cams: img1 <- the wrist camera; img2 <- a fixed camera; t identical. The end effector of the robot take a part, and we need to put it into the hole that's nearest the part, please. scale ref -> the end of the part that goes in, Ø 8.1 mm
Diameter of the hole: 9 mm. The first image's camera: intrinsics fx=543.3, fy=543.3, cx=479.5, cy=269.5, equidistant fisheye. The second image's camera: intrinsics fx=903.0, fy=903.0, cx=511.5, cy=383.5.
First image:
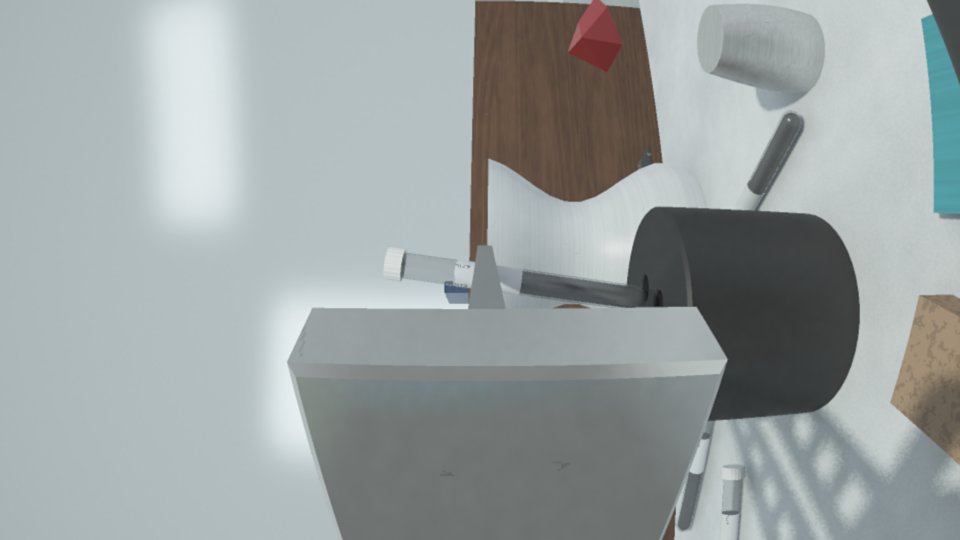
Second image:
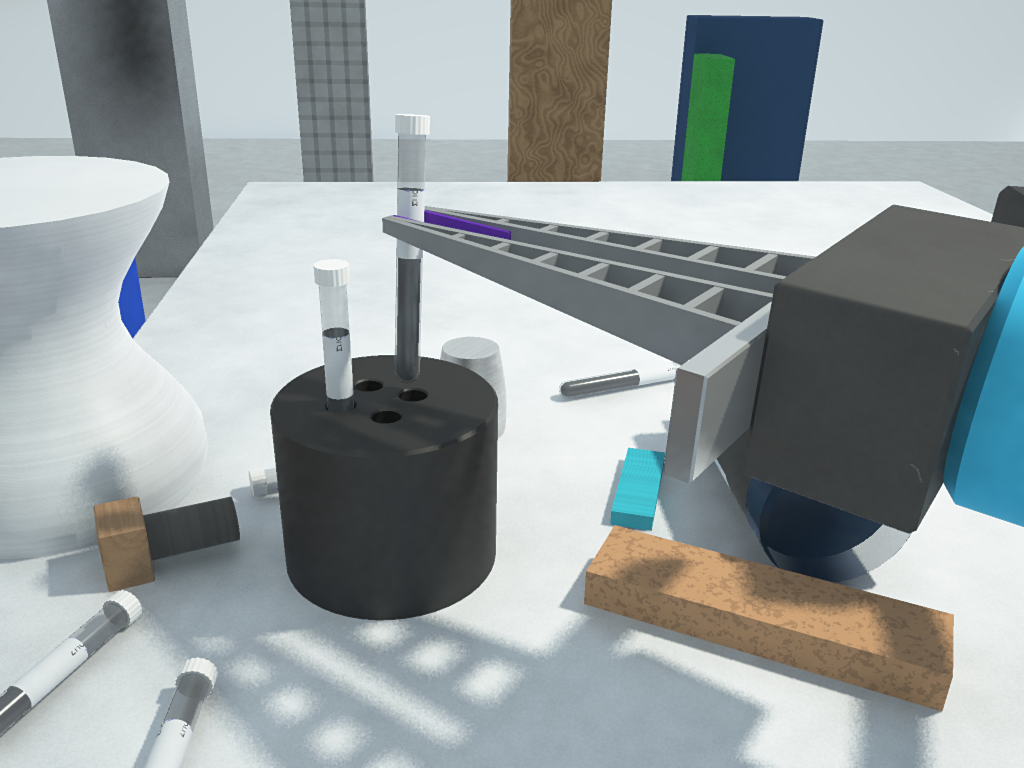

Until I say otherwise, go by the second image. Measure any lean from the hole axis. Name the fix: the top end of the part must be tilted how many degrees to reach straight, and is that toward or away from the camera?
7.0 degrees toward the camera

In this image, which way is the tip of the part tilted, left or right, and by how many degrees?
Left, 2.9 degrees

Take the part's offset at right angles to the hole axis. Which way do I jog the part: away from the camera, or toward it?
toward

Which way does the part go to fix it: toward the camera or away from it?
Toward the camera, 1.8 mm.

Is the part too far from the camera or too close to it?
Too far from the camera, by 1.8 mm.

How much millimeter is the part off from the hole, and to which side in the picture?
1.8 mm to the left

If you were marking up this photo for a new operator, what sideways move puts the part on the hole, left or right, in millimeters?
Right, 1.8 mm

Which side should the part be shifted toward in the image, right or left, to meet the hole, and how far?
Right, 1.8 mm
